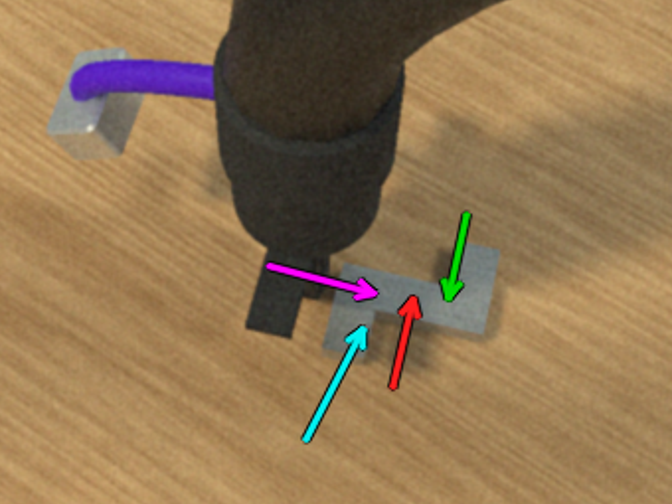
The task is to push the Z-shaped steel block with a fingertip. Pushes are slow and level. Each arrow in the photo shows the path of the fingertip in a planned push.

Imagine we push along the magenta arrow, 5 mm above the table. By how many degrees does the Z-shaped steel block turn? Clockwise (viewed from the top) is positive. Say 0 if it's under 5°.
0
